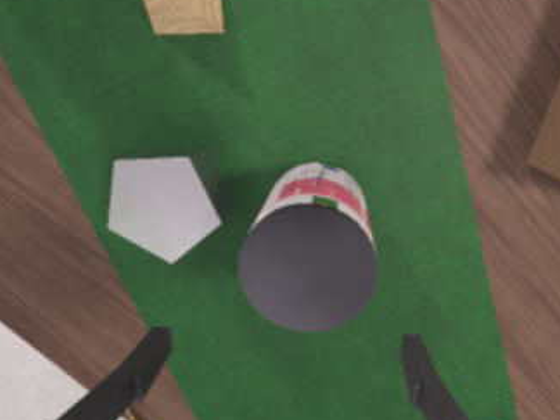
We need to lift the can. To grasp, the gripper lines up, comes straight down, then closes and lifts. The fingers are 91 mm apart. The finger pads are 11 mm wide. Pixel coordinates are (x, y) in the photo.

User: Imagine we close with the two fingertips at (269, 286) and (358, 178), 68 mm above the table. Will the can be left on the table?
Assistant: No
